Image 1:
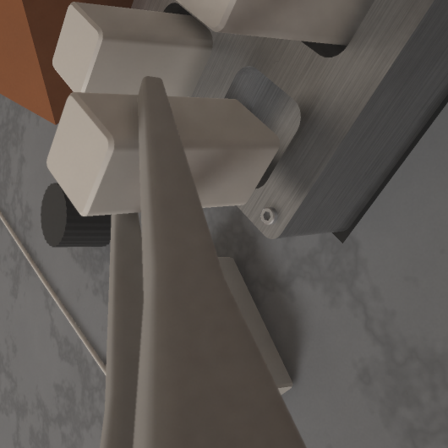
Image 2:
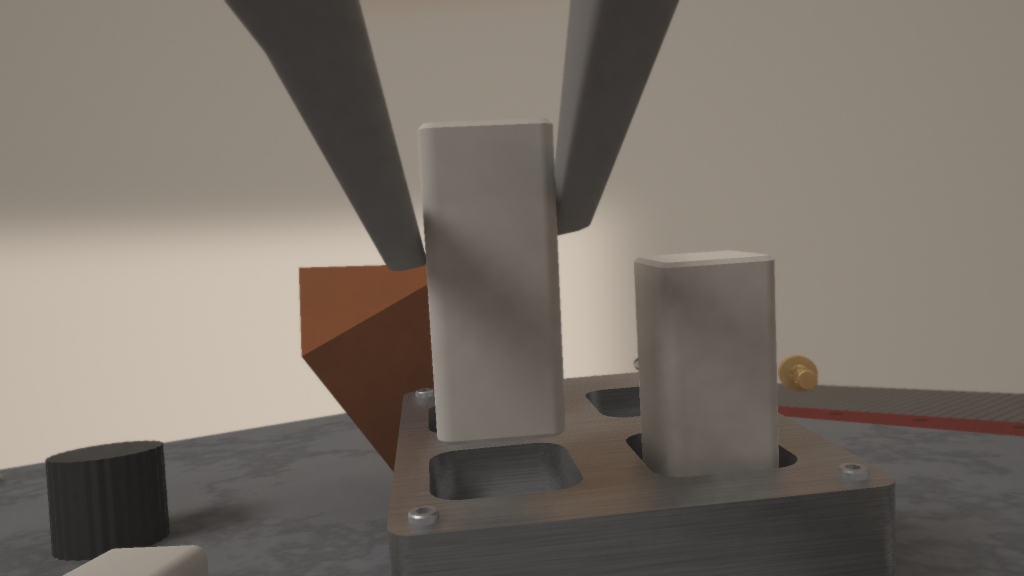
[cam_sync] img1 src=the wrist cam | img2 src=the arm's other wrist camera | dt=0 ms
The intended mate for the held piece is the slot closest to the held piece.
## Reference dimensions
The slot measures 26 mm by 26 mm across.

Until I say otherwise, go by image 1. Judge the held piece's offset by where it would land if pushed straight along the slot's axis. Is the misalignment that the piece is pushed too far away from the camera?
No

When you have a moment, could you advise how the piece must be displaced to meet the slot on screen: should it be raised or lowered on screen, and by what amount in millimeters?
Raised, 6.1 mm

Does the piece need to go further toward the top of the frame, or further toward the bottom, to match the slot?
Further toward the top
